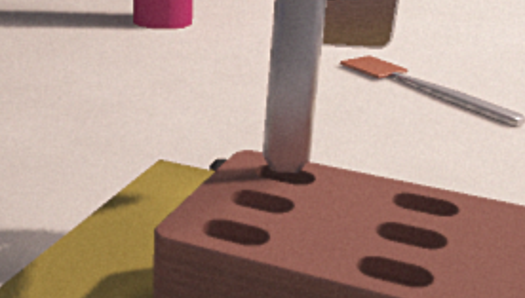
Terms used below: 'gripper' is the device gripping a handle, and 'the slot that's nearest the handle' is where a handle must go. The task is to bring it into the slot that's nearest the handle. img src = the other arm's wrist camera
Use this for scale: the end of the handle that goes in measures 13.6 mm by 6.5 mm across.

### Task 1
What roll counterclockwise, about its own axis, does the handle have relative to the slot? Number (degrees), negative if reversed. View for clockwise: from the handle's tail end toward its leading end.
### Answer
21

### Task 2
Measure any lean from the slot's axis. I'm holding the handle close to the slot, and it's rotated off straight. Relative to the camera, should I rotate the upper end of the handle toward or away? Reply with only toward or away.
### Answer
toward

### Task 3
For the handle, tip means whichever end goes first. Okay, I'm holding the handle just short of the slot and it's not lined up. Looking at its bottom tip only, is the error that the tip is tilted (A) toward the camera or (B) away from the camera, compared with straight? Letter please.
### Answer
A

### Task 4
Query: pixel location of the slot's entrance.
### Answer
x=285, y=174

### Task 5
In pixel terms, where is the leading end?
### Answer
x=285, y=170

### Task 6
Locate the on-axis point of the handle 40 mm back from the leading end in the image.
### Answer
x=298, y=26

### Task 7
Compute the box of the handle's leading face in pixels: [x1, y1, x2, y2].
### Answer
[270, 167, 299, 172]

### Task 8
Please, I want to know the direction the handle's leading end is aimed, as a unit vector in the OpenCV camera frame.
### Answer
[-0.05, 0.96, 0.29]

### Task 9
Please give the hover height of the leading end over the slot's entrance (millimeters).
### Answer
0 mm
